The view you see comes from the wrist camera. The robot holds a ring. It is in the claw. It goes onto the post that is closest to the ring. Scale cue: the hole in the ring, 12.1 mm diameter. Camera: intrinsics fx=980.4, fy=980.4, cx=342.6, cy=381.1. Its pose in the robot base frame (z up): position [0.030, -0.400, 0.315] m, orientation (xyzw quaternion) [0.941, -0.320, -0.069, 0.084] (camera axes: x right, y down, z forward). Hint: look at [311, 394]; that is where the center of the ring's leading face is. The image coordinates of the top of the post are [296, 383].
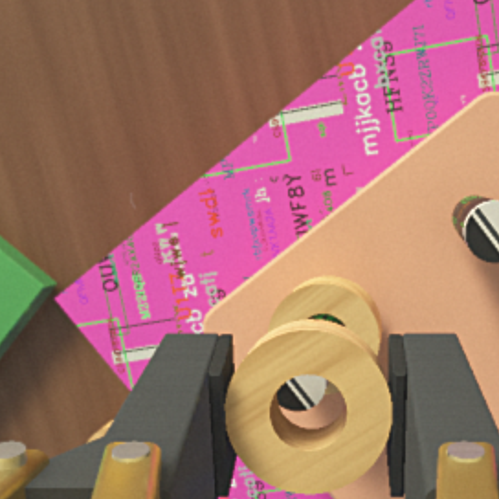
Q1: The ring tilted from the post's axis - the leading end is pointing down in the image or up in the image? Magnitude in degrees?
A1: 2.6° down

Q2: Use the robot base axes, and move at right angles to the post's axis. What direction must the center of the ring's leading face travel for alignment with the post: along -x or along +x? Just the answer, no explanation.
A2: -x

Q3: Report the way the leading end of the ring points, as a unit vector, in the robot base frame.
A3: [-0.09, 0.01, -1.00]

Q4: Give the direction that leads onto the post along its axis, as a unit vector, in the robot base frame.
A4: [0.00, 0.00, -1.00]

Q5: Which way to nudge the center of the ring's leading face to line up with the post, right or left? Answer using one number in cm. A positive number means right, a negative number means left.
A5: -0.37

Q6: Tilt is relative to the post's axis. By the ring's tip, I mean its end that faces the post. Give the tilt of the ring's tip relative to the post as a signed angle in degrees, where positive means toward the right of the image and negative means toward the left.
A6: -4.4°

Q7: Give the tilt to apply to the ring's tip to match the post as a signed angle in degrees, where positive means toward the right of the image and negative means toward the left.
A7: +4.4°
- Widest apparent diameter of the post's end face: 58 px
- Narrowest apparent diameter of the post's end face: 56 px
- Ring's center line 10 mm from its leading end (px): [310, 404]
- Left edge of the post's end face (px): [267, 383]
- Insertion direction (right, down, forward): [0.08, -0.20, 0.98]
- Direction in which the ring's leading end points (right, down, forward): [0.00, -0.16, 0.99]
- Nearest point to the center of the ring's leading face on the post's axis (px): [290, 393]
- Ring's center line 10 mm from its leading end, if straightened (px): [305, 407]
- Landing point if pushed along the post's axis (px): [316, 384]
